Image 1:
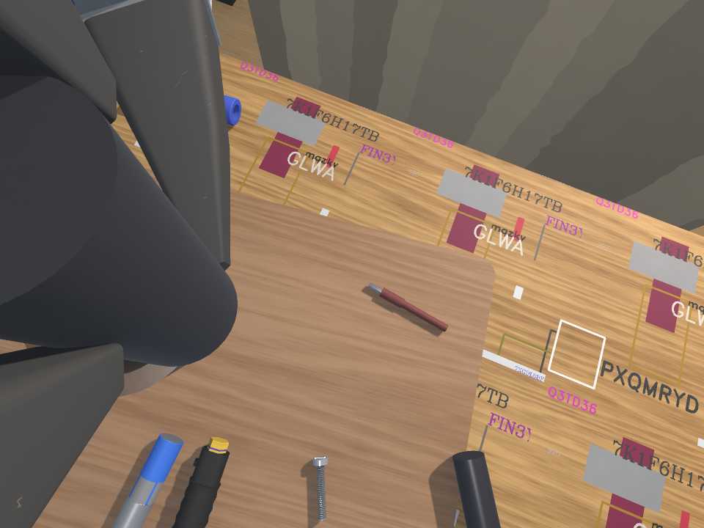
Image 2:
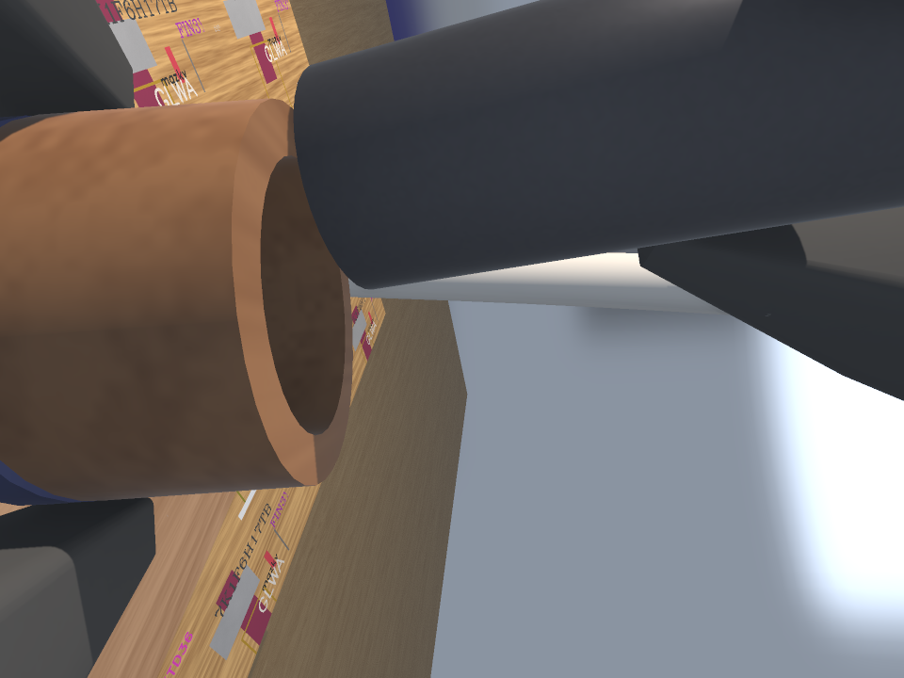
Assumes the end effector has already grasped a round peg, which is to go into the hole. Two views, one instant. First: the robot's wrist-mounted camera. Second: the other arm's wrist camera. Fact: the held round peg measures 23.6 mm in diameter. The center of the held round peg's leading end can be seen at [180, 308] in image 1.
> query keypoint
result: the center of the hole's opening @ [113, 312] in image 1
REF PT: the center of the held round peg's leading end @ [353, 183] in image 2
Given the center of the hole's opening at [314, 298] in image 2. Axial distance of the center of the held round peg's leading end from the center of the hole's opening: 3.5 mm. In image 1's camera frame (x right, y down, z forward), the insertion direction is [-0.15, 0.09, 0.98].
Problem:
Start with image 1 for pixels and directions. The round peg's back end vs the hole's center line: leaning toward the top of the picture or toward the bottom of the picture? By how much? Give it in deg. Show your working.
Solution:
Tip at [180, 308]
30 mm back along its center line: [102, 261]
If it were straight, that would be at [112, 314]
The difference has a component of 53.3 px toward the top of the picture
At about 7.54 px/mm, that's 53.3 / 7.54 = 7.1 mm
Its back end leans asin(7.1 / 30) = 14° that way, so its tip points toward the bottom of the picture
Final answer: 14 degrees up

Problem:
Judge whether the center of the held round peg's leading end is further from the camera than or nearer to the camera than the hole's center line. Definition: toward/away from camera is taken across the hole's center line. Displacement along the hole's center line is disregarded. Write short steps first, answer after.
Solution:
Image 1: tip at [180, 308], hole at [113, 312]
Image 2: tip at [353, 183], hole at [314, 298]
Let g be the gap along the axis, d the offset away from image 1's camera, and s the offset downward in image 1
s ≈ 0.2 mm
In image 1 it looks -11.8 mm out along the axis: 0.4 g + 0.92 d = -11.8
In image 2 it looks 5.4 mm out along the axis: 0.96 g - 0.13 d + 0.23 s = 5.4
Solving: g = 3.6 mm, d = -14.4 mm
Final answer: Nearer

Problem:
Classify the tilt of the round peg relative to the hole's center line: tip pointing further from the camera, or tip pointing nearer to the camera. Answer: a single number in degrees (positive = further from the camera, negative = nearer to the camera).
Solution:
-3

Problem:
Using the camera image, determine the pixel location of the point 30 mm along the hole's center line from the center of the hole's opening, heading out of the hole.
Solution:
[8, 320]

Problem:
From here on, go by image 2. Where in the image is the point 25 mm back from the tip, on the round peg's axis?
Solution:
[587, 133]

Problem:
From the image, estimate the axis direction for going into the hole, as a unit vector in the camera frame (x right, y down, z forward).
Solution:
[-1.00, 0.07, 0.00]

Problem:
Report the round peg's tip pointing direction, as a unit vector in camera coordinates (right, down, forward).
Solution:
[-0.96, 0.12, 0.23]

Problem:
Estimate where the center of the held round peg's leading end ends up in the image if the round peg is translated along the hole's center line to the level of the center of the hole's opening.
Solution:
[321, 185]

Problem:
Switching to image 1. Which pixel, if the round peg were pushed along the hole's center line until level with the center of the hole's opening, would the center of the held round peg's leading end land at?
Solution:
[184, 308]

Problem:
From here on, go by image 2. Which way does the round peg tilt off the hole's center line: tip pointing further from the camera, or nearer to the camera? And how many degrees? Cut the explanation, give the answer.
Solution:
13 degrees further
